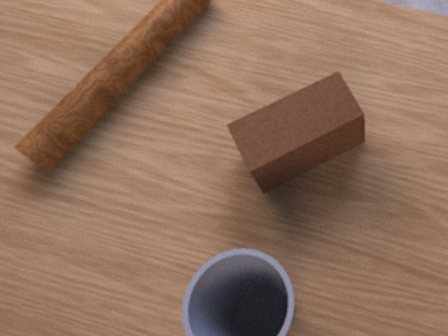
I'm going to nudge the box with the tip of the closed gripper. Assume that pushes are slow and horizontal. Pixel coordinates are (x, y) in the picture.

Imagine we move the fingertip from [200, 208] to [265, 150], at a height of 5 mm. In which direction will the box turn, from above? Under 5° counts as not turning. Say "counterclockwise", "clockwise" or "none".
clockwise
